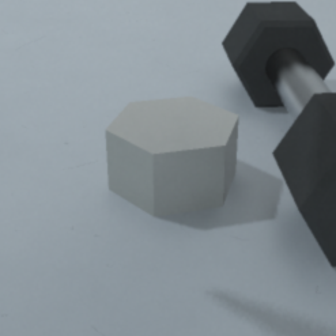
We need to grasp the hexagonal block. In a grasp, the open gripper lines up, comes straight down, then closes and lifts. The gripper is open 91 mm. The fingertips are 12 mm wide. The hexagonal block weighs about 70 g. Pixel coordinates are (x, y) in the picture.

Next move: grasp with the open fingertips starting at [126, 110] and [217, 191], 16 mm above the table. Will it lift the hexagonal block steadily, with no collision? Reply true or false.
true
